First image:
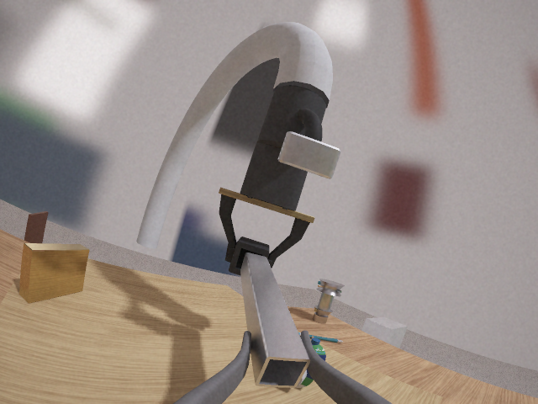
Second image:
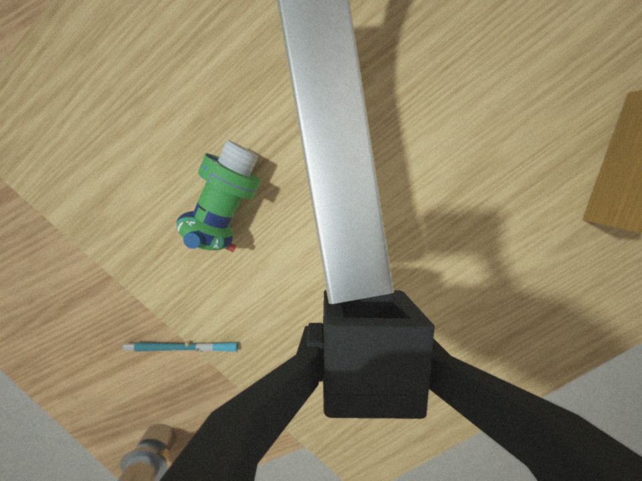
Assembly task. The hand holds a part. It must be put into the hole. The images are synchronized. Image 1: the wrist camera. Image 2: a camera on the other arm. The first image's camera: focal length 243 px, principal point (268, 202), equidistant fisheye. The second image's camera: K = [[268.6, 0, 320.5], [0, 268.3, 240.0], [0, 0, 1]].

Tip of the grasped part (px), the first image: (253, 264)
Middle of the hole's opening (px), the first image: (248, 261)
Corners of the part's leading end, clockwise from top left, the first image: (245, 251), (267, 257), (261, 276), (239, 271)
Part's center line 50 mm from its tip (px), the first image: (260, 291)
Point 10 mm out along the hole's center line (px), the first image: (247, 264)
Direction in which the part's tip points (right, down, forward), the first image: [-0.15, -0.14, 0.98]
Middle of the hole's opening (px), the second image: (371, 304)
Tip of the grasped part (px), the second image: (356, 290)
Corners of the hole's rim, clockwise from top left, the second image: (338, 293), (392, 294), (411, 318), (343, 317)
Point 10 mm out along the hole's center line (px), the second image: (372, 276)
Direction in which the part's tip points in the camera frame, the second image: [0.17, 0.98, 0.08]
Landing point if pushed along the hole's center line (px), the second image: (356, 304)
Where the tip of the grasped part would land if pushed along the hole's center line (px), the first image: (253, 263)
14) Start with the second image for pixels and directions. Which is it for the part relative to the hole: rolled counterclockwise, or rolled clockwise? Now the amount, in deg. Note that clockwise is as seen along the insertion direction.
Counterclockwise, 1°
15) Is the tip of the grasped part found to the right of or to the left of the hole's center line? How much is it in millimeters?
Left, 4.9 mm
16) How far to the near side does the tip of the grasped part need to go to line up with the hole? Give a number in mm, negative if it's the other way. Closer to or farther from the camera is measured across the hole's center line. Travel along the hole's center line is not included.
-1.0
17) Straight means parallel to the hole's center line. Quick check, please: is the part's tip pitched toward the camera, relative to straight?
Yes
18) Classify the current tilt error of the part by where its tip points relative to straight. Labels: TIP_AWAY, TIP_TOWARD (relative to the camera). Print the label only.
TIP_TOWARD
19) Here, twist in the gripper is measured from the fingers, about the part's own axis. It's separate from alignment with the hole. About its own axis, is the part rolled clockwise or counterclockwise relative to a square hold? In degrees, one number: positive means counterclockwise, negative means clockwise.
-17
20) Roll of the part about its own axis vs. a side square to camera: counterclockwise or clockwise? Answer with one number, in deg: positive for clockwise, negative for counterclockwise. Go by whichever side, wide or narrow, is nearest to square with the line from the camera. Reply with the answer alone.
-7
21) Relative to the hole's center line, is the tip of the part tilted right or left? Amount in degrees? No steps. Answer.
Right, 11°
